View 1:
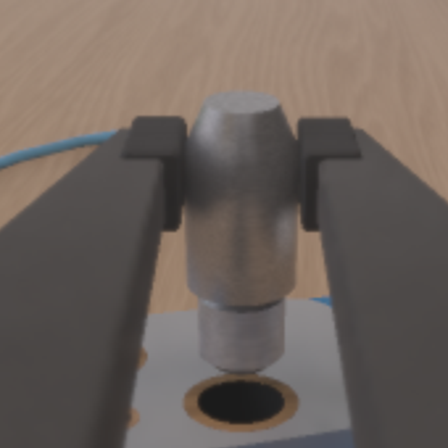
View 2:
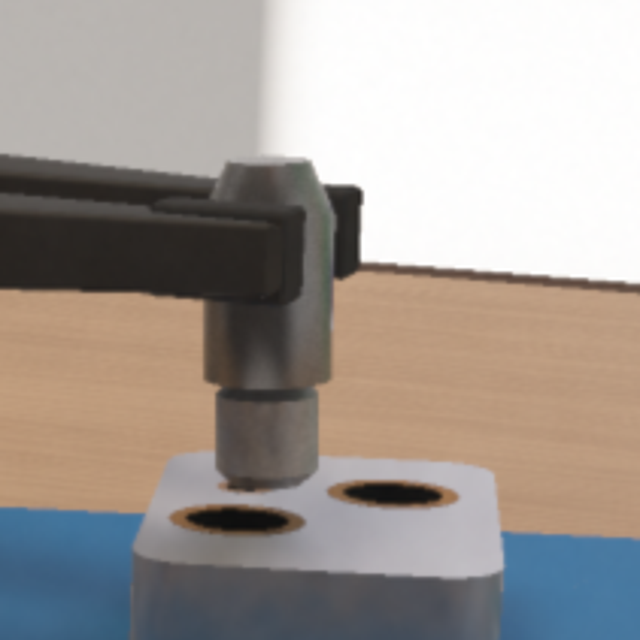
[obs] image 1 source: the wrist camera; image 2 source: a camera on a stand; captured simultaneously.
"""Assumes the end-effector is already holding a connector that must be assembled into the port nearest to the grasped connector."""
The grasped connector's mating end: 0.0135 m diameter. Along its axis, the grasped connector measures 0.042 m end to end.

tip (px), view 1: (241, 359)
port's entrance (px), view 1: (241, 401)
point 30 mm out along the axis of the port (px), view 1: (240, 224)
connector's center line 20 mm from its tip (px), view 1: (241, 244)
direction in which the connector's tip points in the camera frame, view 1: [-0.01, 0.97, 0.25]
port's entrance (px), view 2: (237, 519)
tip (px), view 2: (266, 482)
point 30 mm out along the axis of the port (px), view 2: (246, 296)
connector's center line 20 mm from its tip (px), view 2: (267, 332)
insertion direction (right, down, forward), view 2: [-0.01, 0.97, 0.26]
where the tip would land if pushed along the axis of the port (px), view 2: (264, 523)
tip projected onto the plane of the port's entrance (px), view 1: (241, 389)

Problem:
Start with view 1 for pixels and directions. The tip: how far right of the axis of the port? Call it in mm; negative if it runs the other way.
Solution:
0.1

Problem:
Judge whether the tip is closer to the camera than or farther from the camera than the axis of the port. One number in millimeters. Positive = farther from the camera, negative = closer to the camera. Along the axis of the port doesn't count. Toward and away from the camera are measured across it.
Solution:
3.8

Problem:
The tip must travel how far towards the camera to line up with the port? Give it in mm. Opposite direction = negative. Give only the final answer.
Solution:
3.8

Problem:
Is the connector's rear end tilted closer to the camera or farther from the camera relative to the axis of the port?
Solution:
closer

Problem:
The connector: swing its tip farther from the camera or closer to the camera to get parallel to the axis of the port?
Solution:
closer

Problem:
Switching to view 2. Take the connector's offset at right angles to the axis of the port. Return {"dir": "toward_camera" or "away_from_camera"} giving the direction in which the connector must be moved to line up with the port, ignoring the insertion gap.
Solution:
{"dir": "away_from_camera"}
